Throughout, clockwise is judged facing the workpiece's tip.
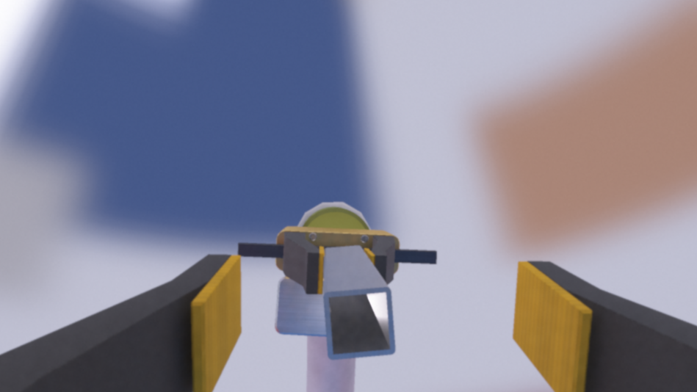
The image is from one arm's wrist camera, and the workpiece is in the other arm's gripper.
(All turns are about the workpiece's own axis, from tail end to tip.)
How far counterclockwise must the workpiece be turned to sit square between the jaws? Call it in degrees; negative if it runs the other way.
-7
